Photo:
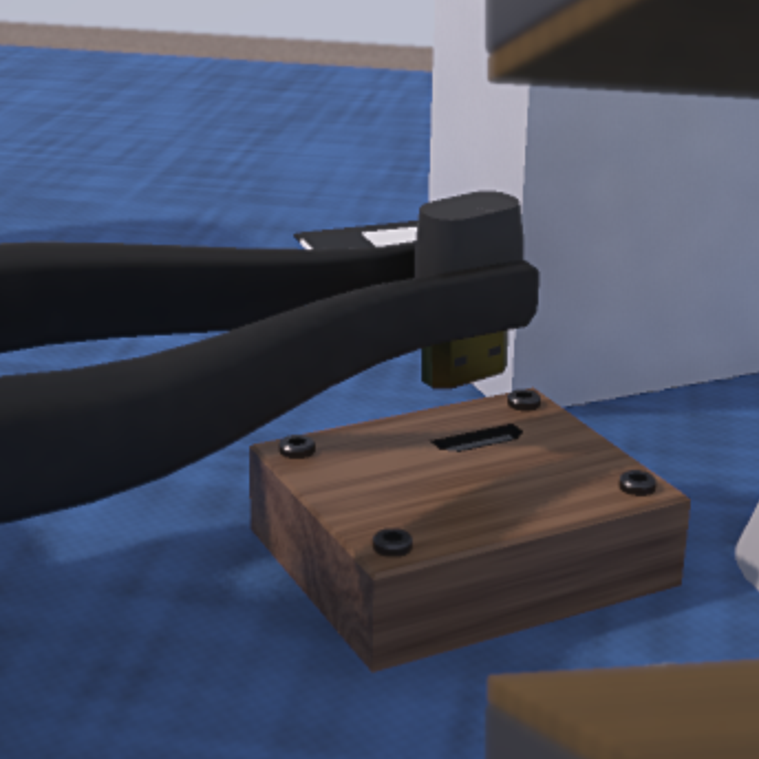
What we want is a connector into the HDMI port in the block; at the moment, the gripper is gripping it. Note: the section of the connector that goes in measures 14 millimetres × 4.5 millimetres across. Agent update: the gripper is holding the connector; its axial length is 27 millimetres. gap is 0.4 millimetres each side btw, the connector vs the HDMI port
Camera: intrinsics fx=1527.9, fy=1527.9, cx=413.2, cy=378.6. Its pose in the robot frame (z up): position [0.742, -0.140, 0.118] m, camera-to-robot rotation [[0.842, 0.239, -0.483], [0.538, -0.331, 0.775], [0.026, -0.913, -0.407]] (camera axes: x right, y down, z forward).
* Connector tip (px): [468, 377]
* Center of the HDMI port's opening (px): [480, 438]
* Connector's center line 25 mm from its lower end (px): [469, 219]
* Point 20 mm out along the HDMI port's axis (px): [486, 316]
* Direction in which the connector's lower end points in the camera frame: [0.01, 0.90, 0.43]
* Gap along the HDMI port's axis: 9.7 mm
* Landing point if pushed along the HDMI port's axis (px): [466, 434]
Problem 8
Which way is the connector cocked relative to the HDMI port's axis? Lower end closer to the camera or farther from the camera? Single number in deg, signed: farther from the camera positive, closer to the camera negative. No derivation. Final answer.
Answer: 1
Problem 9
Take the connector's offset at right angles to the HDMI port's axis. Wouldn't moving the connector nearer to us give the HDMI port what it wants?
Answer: Yes
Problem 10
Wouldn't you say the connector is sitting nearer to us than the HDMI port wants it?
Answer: No
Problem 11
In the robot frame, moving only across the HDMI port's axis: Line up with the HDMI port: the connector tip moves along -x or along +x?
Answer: +x
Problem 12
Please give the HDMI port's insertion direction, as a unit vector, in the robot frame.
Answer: [0.00, 0.00, -1.00]
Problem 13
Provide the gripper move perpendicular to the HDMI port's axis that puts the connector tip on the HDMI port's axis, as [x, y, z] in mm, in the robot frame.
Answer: [2.5, 0.0, 0.0]
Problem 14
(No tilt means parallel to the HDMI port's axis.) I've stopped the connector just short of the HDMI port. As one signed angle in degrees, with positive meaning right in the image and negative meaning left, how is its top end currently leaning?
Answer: -2°
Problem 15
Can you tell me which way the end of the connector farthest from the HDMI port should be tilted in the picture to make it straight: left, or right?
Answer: Right
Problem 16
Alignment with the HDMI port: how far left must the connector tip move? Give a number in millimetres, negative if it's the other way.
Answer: -2.2
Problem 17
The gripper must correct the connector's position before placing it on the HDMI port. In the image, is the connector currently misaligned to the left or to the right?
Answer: To the left
